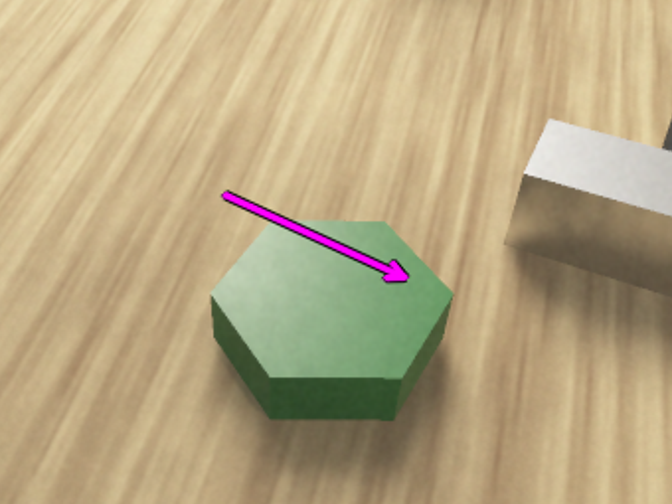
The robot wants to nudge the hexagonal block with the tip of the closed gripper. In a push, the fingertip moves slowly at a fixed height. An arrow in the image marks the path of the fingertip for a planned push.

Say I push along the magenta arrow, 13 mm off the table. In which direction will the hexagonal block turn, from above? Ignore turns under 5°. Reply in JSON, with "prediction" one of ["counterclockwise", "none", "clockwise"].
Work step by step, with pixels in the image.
The push goes from (225, 195) to (404, 277).
In the image, it goes mostly right.
The center of mass is at (329, 316). Projected to the push's height, it's at (330, 306).
The push's line passes above the center of mass.
Pushing right, above the center of mass, turns it clockwise.
Answer: {"prediction": "clockwise"}
